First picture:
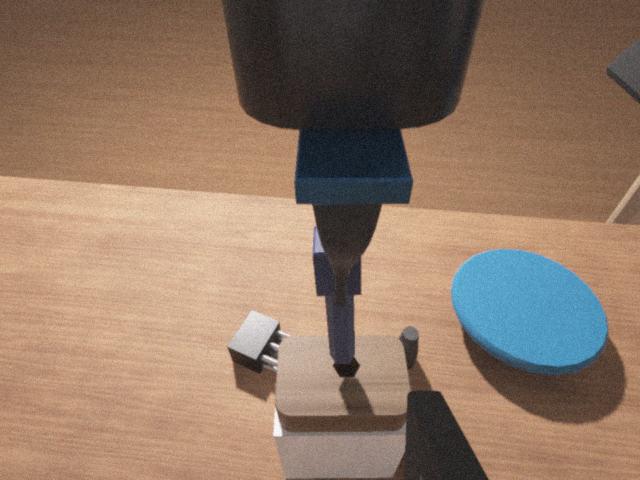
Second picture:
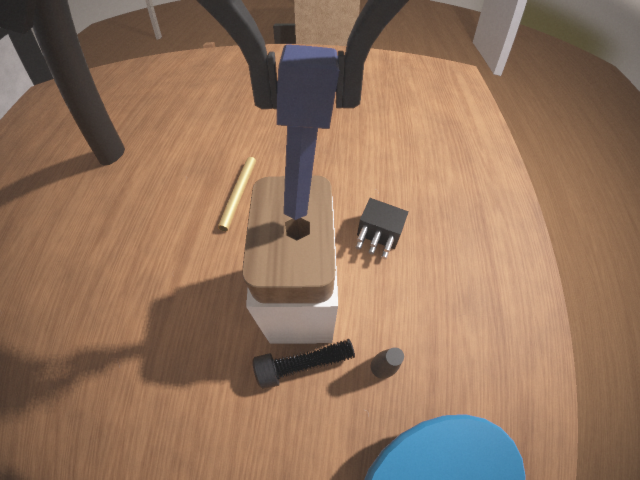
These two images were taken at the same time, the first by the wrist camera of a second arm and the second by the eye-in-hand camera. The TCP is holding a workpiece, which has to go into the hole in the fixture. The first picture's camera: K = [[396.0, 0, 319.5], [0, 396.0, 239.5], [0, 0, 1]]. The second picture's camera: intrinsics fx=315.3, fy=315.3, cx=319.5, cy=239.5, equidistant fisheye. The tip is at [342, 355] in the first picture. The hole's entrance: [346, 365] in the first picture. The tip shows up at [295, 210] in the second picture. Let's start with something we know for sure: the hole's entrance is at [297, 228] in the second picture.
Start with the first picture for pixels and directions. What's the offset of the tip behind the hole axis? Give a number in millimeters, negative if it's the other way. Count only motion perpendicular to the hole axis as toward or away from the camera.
-0.4
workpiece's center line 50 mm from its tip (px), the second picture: [302, 123]
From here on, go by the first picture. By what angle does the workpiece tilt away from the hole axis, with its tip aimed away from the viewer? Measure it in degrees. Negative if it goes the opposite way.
-6
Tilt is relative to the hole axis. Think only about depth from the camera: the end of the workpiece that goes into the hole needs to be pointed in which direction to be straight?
Away from the camera
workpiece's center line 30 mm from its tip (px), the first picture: [340, 317]
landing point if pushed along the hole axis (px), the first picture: [341, 365]
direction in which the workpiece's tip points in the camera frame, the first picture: [0.07, 0.77, 0.64]
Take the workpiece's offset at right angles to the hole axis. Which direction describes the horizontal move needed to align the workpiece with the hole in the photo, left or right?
Right
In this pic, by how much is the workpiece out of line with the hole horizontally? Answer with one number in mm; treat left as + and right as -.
+2.5 mm
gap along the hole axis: 11.8 mm
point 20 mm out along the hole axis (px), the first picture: [348, 346]
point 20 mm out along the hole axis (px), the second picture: [294, 203]
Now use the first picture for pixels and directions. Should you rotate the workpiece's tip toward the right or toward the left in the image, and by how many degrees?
Toward the left, 4°
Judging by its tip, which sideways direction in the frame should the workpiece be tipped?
Left
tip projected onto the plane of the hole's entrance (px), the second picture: [296, 224]
